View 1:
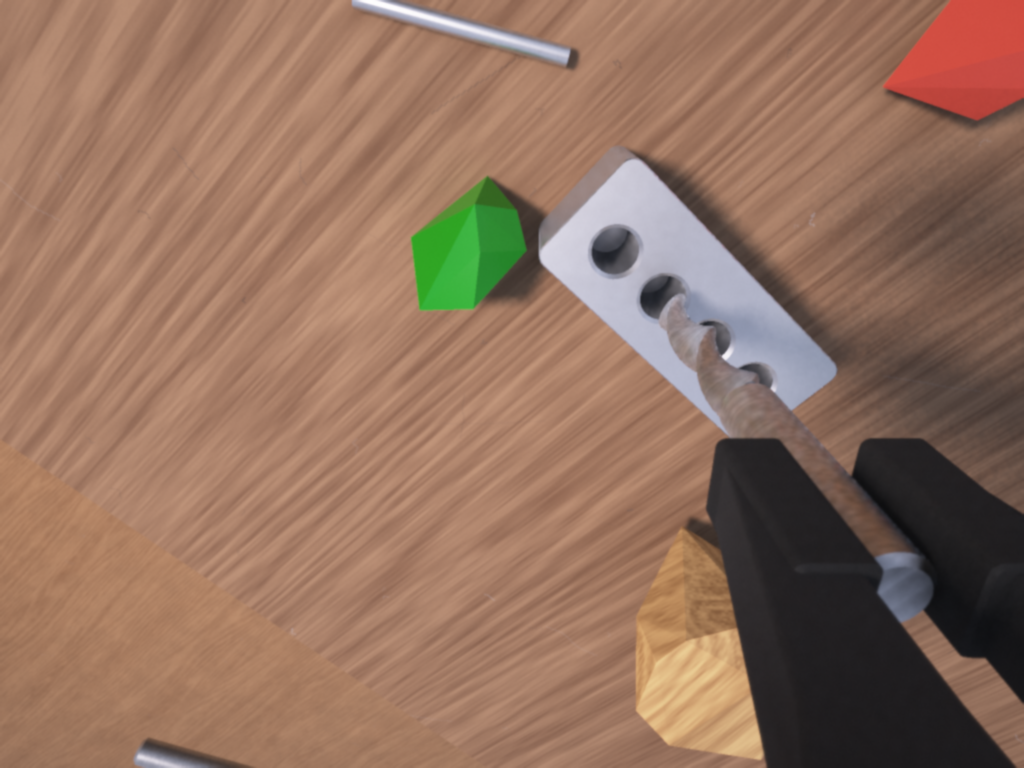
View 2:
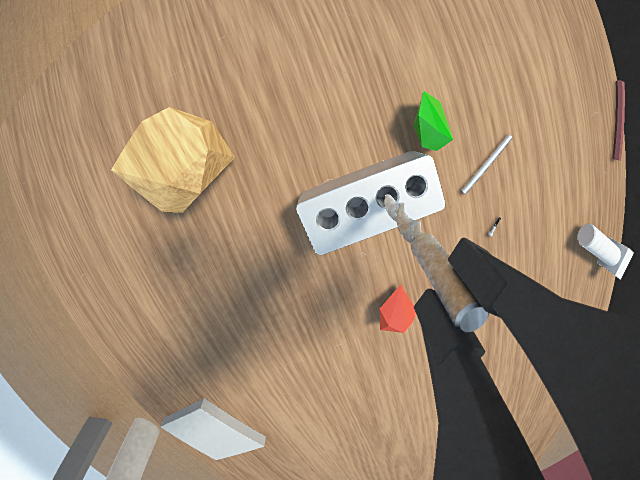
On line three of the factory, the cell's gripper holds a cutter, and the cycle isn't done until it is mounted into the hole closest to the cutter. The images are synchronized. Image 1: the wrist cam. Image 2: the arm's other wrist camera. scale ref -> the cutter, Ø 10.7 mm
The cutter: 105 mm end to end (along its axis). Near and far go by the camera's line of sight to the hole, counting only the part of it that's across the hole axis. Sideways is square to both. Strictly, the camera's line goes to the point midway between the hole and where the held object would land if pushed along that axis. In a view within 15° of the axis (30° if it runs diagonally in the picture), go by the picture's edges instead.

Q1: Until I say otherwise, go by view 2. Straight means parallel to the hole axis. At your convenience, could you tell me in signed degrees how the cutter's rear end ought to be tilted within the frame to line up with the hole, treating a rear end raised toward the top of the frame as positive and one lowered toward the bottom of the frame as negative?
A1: +2.8°
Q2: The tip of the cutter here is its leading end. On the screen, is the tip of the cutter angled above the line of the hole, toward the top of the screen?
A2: Yes
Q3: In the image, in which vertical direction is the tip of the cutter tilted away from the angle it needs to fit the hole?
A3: Up
